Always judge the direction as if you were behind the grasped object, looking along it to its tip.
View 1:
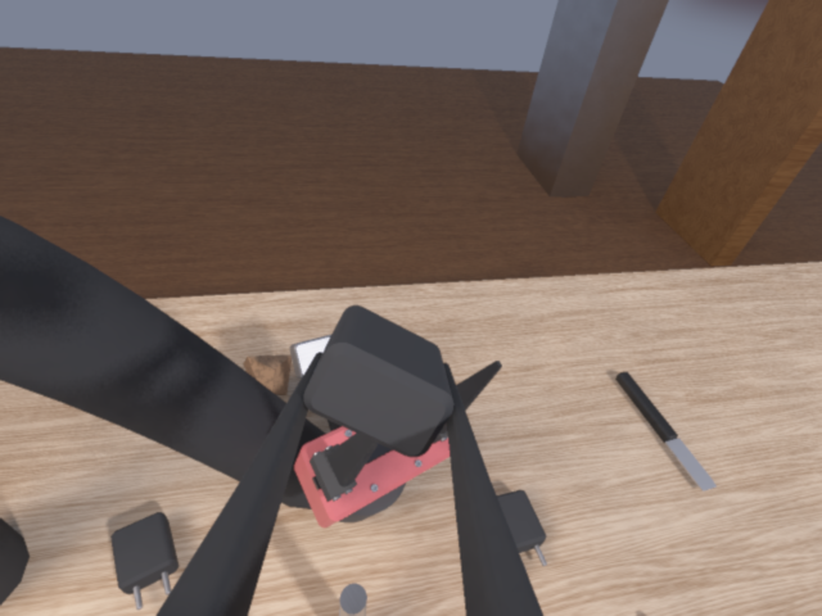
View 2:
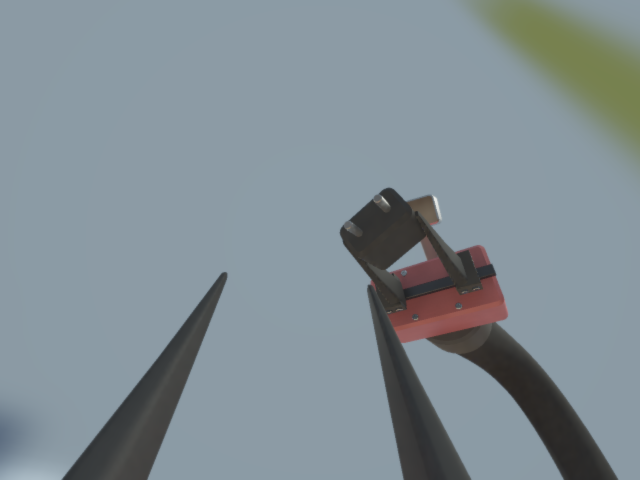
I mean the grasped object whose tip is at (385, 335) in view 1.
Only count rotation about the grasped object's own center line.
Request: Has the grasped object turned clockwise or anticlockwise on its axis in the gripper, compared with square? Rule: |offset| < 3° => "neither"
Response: clockwise
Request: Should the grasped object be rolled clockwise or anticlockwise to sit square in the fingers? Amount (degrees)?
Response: 23° anticlockwise
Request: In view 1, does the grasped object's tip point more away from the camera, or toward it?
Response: away
